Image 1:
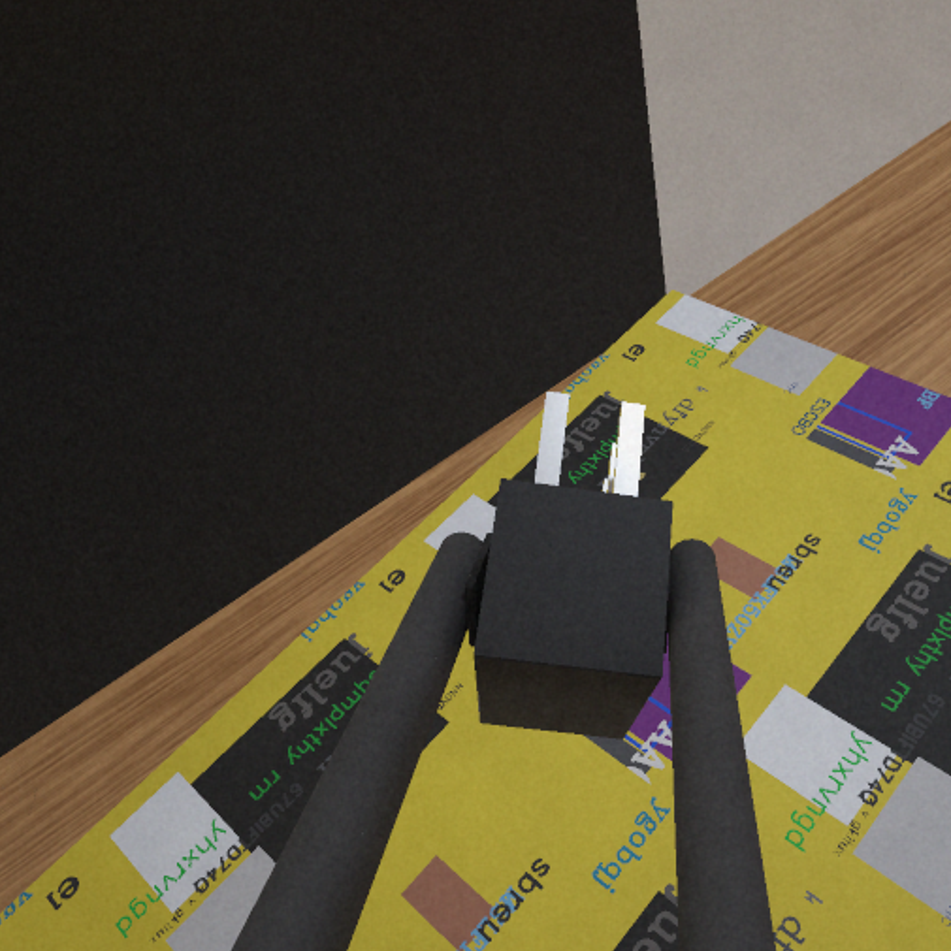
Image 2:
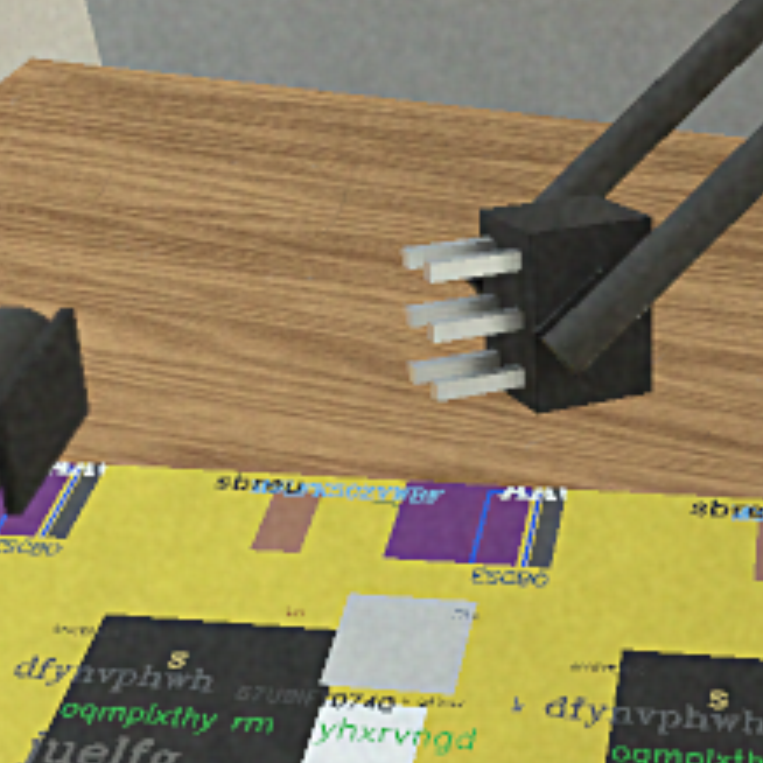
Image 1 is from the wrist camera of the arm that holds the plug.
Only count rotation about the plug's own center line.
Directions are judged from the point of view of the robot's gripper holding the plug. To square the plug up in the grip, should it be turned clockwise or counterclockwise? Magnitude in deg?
Counterclockwise, 8.0°
